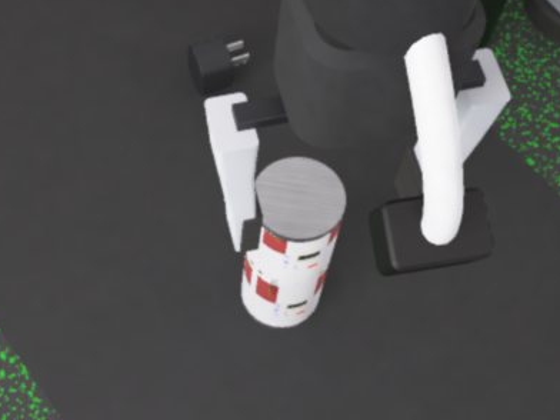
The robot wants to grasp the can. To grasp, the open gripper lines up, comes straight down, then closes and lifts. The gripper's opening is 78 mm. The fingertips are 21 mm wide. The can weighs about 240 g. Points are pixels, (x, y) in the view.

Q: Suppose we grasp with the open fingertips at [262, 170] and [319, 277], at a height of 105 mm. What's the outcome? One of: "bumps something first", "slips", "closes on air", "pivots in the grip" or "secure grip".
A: secure grip
